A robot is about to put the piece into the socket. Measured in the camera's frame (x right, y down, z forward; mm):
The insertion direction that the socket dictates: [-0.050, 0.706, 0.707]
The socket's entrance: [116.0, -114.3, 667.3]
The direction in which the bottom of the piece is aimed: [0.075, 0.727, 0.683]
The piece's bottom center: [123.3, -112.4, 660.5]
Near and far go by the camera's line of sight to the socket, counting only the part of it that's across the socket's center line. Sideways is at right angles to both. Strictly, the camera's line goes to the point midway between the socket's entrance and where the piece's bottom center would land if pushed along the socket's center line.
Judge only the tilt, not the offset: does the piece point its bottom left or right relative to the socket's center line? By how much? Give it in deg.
7 deg right
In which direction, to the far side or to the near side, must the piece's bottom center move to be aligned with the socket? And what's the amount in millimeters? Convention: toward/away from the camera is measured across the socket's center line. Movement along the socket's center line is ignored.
4.2 mm to the far side
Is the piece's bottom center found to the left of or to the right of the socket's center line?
Right
